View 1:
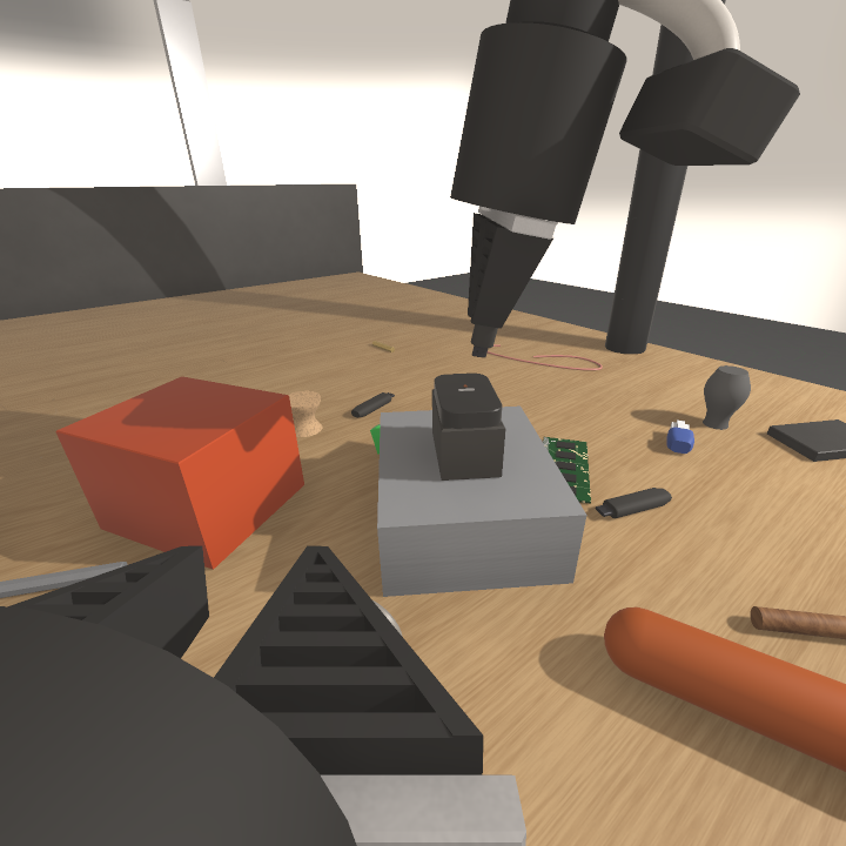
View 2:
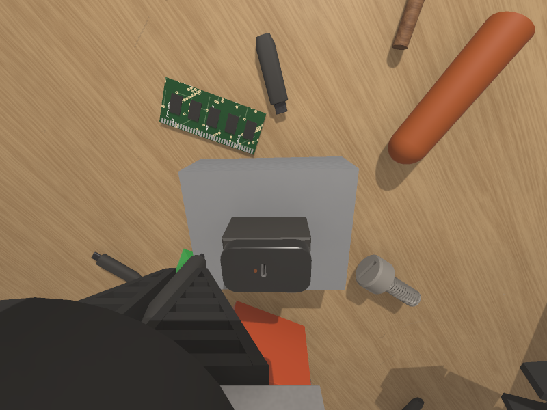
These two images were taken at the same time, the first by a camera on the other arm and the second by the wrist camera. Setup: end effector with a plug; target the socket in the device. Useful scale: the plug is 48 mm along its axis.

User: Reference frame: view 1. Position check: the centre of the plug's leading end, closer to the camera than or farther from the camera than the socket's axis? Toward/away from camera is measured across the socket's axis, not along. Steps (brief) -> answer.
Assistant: View 1: tip at (478, 356), socket at (466, 389)
View 2: tip at (202, 260), socket at (263, 270)
Let g be the gap along the axis, d the offset away from view 1's camera, and s the offset to the right in view 1
s ≈ 5.8 mm
In view 1 it looks 18.9 mm out along the axis: 0.92 g + 0.4 d - 0.01 s = 18.9
In view 2 it looks -30.5 mm across the axis (right is positive): -1.0 d + 0.05 s = -30.5
Solving: g = 7.2 mm, d = 30.8 mm
So: Farther
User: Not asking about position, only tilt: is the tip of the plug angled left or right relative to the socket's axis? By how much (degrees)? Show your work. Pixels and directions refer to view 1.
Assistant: Tip at (478, 356)
10 mm back along its center line: (483, 339)
If it were straight, that would be at (479, 339)
The difference has a component of 3.6 px right
At about 1.82 px/mm, that's 3.6 / 1.82 = 2.0 mm
Its tail end leans asin(2.0 / 10) = 12° that way, so its tip points left
So: Left, 12°
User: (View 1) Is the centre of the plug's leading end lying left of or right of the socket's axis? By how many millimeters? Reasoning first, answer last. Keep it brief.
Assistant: Tip at (478, 356), socket at (466, 389)
Gap along the axis ≈ 7.1 mm
Pushed straight in, it lands at (478, 368)
Its miss has a component of 10.7 px right
Scale that way ≈ 1.85 px/mm
Offset = 10.7 / 1.85 = 5.8 mm
So: Right, 5.8 mm
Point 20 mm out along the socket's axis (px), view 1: (467, 352)
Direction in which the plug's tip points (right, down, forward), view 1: [-0.18, 0.86, 0.48]
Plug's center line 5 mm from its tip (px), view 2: (199, 265)
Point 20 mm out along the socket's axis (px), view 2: (260, 298)
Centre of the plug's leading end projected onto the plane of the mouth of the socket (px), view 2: (206, 252)
